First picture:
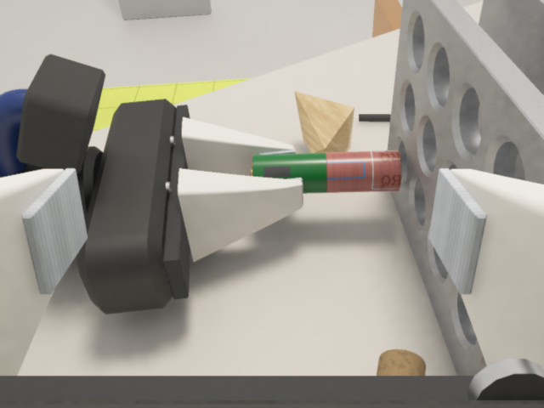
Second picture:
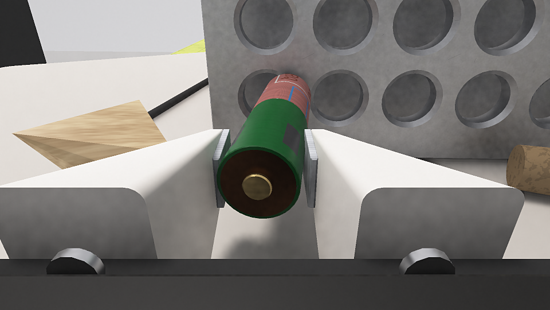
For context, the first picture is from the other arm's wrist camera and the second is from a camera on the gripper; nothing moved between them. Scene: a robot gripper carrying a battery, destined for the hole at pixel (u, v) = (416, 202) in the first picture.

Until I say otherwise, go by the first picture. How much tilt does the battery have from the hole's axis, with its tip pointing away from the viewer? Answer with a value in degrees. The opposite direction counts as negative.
-4
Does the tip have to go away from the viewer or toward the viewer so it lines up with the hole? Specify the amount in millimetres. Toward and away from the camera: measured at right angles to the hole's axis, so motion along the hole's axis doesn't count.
15 mm toward
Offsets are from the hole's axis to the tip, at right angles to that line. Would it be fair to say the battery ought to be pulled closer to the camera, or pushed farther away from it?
pulled
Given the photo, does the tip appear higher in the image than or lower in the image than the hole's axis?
Higher
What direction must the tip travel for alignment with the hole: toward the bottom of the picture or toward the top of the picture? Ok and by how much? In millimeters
15 mm down
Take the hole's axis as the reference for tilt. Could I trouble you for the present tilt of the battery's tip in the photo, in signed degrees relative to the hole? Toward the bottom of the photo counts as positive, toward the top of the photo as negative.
+3°
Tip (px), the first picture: (398, 170)
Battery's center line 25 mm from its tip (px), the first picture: (342, 172)
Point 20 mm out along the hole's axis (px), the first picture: (369, 206)
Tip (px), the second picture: (287, 96)
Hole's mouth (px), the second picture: (338, 99)
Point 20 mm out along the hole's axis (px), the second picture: (346, 116)
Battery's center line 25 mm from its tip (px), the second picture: (280, 119)
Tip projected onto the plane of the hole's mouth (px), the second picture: (287, 94)
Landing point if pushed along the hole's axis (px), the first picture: (404, 170)
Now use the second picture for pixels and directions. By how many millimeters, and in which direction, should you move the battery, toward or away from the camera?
7 mm away from the camera
